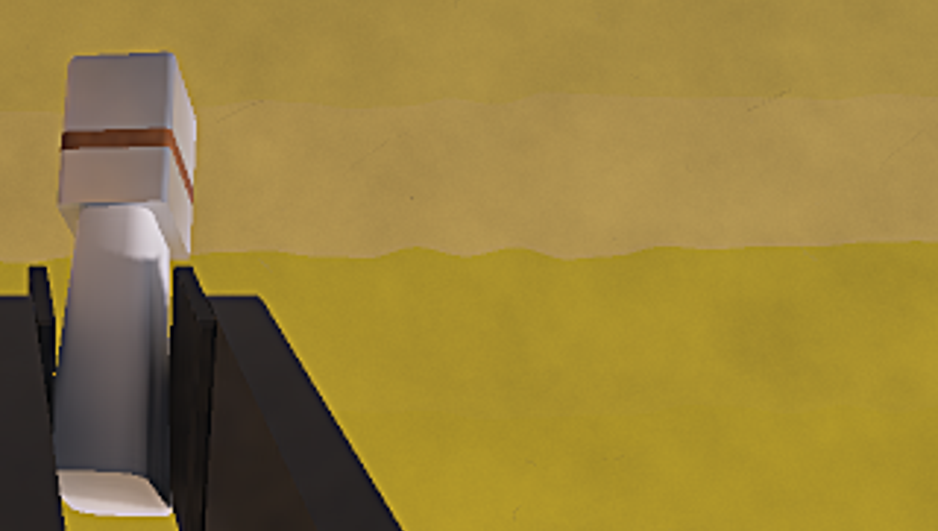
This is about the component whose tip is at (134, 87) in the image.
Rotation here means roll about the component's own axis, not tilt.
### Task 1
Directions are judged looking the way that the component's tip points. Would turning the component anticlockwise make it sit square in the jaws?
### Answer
No
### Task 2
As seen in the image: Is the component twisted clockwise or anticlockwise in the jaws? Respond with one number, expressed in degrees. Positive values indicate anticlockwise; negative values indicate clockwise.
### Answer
+16
